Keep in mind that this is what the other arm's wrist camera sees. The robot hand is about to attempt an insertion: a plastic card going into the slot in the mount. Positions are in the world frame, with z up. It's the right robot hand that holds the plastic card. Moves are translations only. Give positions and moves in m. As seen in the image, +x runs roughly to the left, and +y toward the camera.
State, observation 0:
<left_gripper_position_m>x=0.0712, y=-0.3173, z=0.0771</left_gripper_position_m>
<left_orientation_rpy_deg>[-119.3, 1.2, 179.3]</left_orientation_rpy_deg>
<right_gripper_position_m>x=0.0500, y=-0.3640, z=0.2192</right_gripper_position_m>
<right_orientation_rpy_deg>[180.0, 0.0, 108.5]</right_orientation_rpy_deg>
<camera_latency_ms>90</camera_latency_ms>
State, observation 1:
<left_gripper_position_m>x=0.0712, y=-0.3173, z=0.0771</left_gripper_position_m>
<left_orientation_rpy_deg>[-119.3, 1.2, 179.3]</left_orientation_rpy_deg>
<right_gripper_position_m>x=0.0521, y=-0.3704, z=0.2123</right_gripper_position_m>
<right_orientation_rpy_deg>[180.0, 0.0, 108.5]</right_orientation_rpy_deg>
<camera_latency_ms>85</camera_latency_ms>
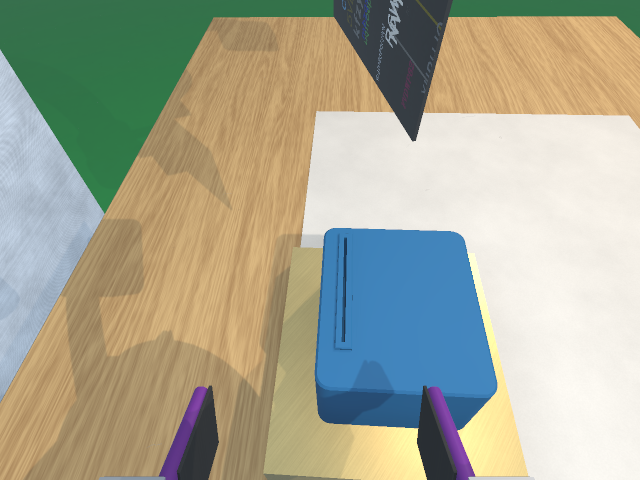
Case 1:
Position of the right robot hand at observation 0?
x=0.0500, y=-0.3640, z=0.2192
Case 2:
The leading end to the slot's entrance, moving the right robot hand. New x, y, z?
x=0.0568, y=-0.3637, z=0.1189
